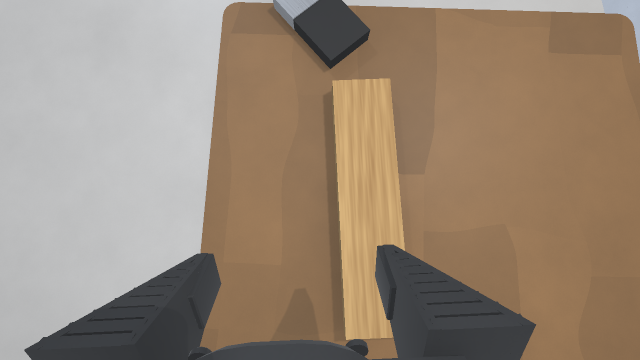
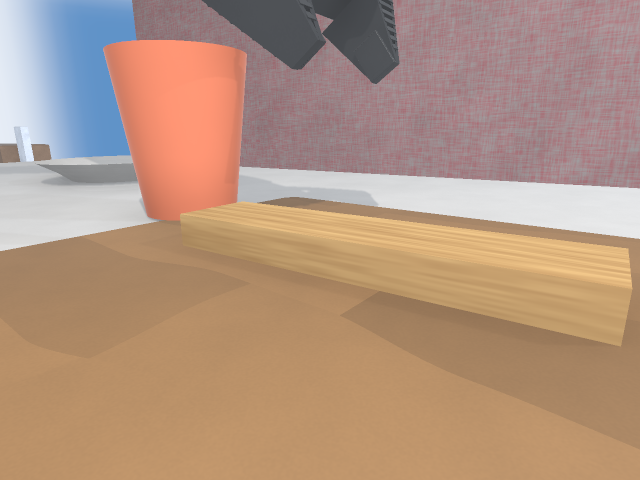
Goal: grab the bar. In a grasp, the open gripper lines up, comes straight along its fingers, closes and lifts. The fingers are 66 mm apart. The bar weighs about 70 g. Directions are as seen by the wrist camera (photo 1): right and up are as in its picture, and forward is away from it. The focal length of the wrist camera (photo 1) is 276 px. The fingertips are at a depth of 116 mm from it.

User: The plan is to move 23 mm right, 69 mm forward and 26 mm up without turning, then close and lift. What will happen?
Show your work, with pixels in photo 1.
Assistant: Open fingertips: (290, 197) and (389, 192)
Their height above the table: 20 mm
Way in: a finger hits the bar at (391, 203).
Answer: A finger hits the bar on the way in.
